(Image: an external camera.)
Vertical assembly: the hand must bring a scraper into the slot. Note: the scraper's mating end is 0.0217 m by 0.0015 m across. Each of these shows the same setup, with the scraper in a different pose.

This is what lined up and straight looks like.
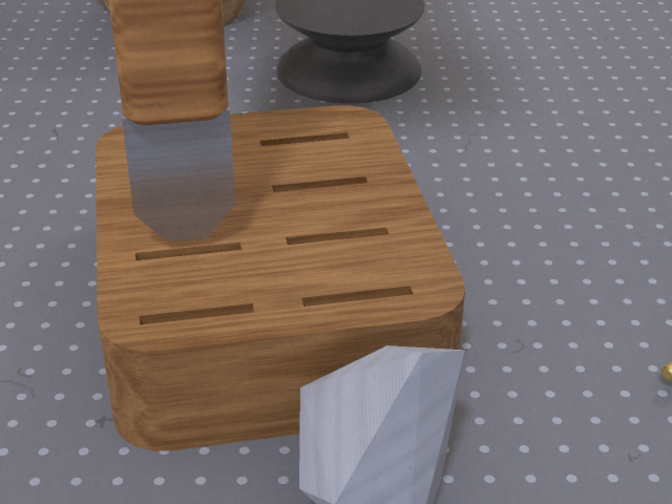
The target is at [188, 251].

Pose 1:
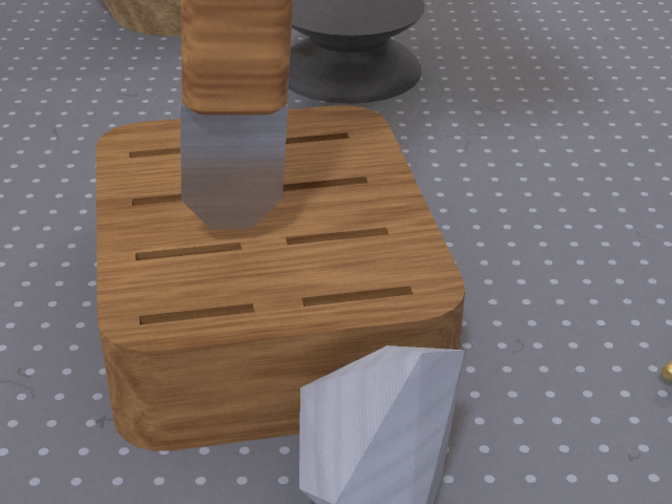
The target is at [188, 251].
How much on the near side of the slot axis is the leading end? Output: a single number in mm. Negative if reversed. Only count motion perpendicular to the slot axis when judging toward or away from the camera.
-0.6
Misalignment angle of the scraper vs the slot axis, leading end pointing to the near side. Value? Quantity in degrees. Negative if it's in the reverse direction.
-2
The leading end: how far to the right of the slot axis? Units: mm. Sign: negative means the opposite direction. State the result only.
+9.7
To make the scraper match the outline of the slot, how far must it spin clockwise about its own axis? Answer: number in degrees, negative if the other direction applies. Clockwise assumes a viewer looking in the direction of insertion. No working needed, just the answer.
-2
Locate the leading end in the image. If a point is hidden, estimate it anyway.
[231, 228]
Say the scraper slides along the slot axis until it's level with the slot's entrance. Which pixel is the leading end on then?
[232, 246]

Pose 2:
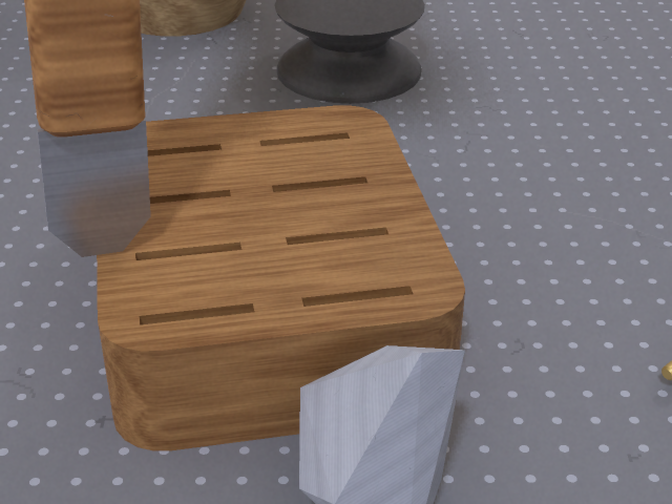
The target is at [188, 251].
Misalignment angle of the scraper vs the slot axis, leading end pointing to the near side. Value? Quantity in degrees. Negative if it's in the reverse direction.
+2
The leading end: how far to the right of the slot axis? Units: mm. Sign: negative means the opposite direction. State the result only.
-18.7
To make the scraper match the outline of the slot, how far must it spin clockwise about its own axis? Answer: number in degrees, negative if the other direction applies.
+9
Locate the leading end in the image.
[102, 253]
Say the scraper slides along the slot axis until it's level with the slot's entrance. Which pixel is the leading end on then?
[102, 258]

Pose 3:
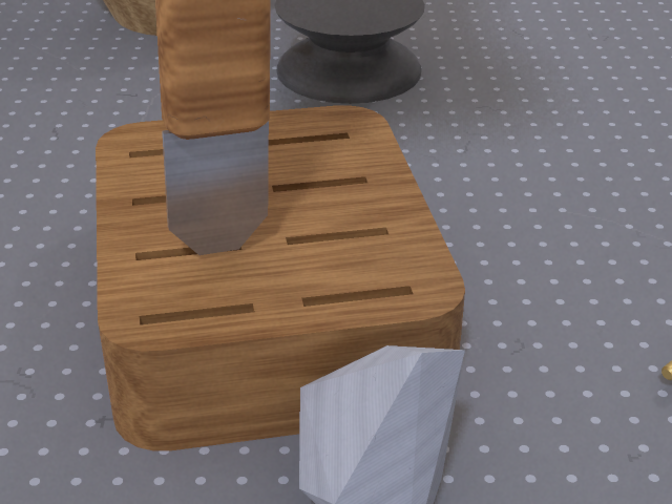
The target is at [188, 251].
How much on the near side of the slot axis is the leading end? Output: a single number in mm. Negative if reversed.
+3.4
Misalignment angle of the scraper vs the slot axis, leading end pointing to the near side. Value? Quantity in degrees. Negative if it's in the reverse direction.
0
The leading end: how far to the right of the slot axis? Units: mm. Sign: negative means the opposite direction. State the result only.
+6.6
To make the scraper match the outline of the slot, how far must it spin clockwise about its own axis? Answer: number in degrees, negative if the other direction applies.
+9
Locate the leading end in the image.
[219, 251]
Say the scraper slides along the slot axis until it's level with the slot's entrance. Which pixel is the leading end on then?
[219, 257]

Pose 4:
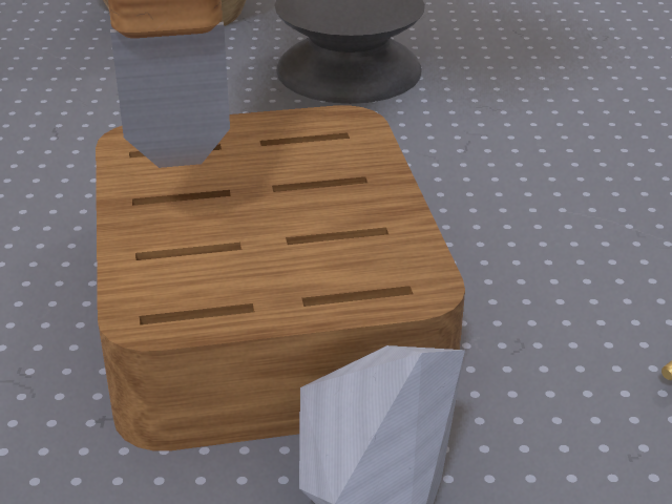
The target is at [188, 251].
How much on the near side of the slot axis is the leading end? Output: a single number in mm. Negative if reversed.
-0.5
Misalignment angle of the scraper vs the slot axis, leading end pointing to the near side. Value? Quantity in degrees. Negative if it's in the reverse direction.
0
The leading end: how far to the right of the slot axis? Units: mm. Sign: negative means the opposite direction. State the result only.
-0.1
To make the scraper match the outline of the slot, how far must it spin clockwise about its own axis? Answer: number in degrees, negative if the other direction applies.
0
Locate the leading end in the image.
[180, 165]
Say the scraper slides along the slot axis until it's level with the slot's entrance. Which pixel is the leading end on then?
[187, 249]

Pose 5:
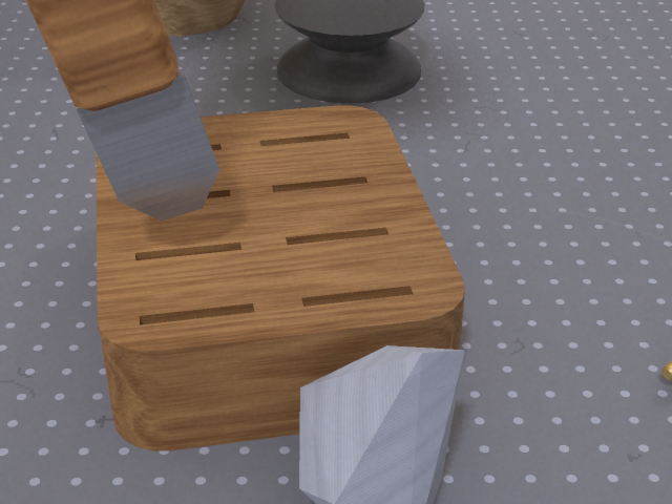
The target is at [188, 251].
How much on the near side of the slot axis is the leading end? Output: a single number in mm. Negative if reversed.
+4.9
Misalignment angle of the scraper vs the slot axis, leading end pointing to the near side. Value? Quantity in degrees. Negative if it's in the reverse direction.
-2
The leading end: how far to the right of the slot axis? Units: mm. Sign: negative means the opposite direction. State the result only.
-0.8
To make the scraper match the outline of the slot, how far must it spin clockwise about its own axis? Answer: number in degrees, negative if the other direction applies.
0
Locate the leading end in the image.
[181, 213]
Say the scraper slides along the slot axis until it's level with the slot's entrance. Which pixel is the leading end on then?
[186, 264]

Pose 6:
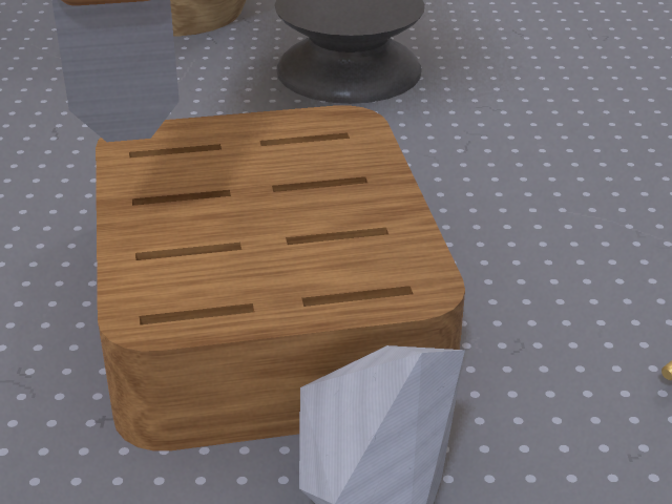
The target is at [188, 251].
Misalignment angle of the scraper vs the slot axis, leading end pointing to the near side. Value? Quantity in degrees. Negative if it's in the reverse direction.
0
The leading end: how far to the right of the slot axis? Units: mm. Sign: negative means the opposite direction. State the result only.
-10.0
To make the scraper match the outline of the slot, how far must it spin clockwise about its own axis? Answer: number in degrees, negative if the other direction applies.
0
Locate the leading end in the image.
[128, 139]
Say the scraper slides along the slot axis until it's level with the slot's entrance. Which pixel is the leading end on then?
[142, 255]

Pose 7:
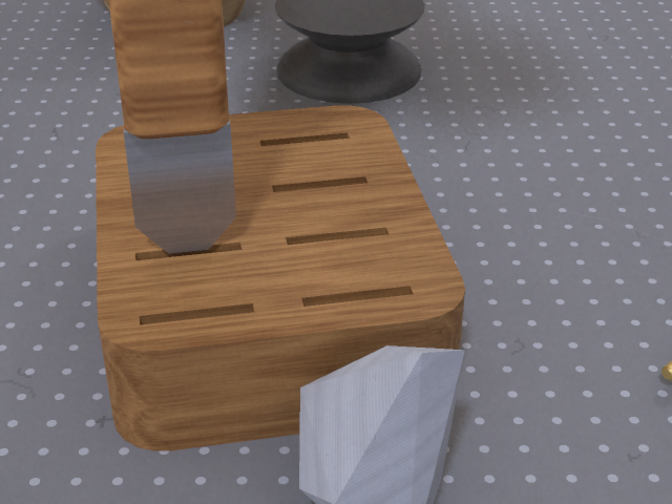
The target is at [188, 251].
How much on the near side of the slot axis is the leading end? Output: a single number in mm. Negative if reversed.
0.0
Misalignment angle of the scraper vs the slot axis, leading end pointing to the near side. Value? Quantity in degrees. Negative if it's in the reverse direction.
0
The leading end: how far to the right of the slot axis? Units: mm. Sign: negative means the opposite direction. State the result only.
0.0
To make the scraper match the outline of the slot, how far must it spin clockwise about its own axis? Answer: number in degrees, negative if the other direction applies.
0
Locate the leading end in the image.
[188, 250]
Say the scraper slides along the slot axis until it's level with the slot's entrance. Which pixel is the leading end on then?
[188, 251]
